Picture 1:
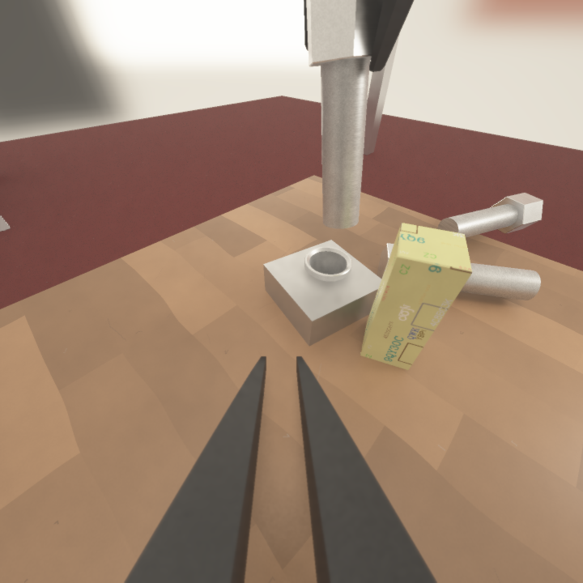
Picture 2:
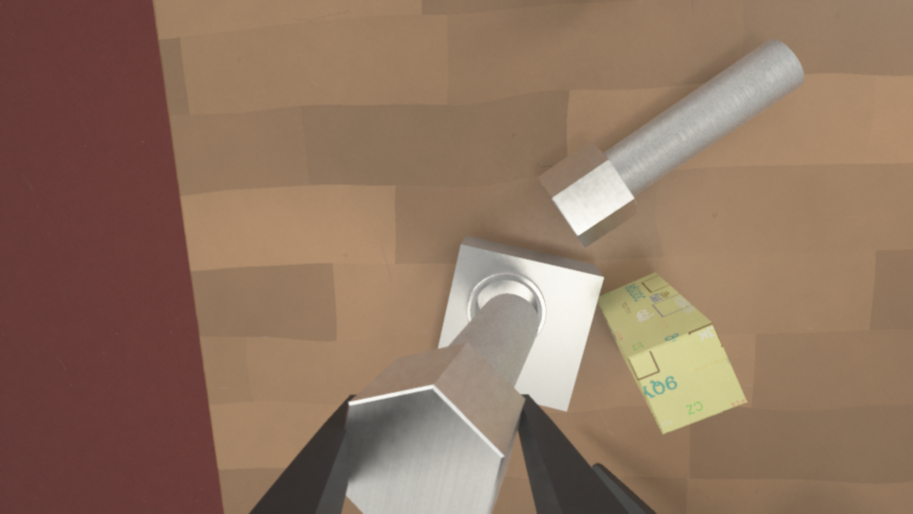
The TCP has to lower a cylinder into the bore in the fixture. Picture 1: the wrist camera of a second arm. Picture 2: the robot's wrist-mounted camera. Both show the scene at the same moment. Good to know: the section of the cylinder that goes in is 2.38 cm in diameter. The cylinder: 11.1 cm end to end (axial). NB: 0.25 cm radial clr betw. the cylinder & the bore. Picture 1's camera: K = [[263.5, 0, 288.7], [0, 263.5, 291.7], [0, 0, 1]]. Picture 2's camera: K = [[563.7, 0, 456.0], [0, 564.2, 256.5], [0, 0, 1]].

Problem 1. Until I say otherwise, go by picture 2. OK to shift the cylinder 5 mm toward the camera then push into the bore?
Not yet. That move goes the wrong way. Tilt the cylinder's tail end 9° right, pivoting on its tip. Shift the cylinder 5 mm away from the camera. Then slide it straight in.
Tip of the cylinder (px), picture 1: [340, 221]
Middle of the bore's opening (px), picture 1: [328, 260]
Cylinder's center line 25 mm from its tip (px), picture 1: [341, 183]
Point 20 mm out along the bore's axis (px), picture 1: [331, 237]
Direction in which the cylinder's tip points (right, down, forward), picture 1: [0.09, 0.79, 0.60]
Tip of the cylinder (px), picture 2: [508, 322]
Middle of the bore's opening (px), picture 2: [506, 312]
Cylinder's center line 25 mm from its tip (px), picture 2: [496, 342]
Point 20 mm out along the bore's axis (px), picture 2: [505, 325]
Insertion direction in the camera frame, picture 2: [0.11, -0.19, 0.98]
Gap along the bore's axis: 32 mm
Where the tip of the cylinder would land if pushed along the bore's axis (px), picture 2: [509, 301]
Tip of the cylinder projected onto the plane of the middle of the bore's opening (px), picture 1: [334, 258]

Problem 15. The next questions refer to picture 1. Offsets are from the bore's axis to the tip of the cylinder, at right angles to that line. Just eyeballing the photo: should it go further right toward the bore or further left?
It should go further left.

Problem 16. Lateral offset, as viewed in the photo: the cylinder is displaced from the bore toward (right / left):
Right
